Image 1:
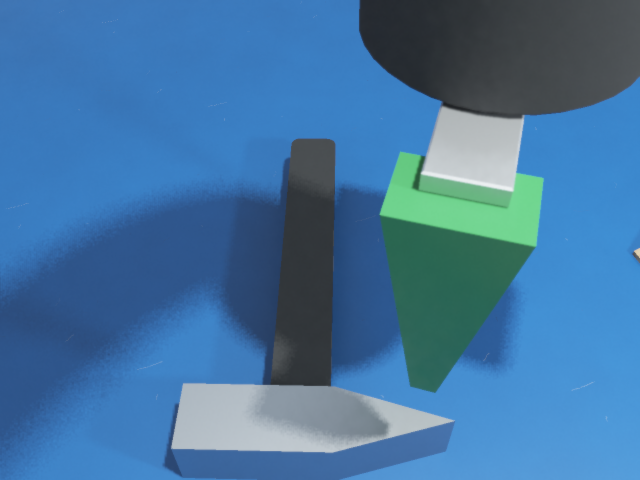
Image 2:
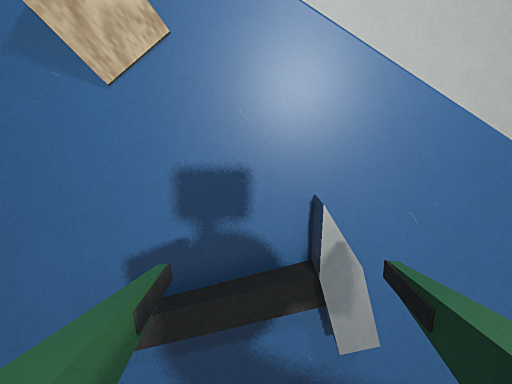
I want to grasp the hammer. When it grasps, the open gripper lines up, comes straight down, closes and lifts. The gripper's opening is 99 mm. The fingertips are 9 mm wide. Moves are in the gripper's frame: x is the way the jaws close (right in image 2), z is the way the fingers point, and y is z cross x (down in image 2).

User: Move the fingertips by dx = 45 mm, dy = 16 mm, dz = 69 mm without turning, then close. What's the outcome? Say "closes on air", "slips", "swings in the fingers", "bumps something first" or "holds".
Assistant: swings in the fingers

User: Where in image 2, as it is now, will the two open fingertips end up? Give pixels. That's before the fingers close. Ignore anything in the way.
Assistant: (265, 240) and (400, 238)

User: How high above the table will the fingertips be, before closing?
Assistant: 15 mm

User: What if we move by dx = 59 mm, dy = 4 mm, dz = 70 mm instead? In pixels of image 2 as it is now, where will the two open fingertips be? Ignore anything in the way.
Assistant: (284, 225) and (421, 223)

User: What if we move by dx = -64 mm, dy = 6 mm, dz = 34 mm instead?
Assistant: (89, 251) and (249, 249)

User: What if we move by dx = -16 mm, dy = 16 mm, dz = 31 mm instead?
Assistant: (165, 269) and (329, 266)

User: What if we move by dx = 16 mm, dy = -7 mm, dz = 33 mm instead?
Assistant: (216, 230) and (386, 227)
